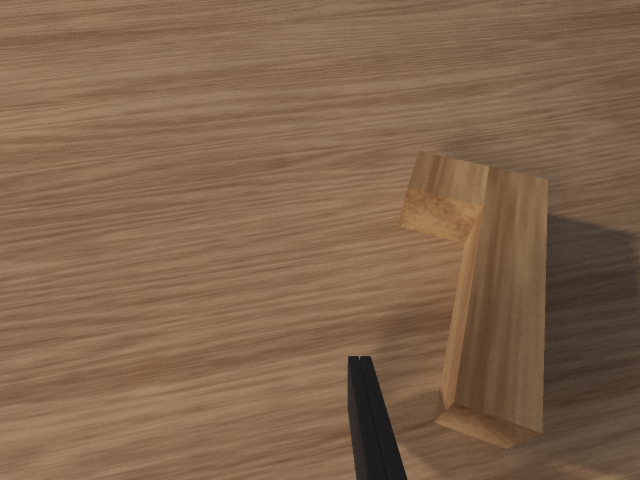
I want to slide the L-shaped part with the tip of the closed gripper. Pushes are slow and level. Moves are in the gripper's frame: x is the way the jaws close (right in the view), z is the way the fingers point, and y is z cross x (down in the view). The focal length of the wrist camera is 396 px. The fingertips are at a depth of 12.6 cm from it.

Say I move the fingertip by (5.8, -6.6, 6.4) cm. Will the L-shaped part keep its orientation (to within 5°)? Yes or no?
No

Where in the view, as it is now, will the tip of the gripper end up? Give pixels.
(473, 177)

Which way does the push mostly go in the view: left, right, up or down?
up

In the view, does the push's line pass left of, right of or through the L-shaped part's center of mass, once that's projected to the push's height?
Left of it

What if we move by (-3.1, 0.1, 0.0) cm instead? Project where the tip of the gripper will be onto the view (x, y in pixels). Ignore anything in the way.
(263, 386)

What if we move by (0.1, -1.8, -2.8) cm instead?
(376, 369)
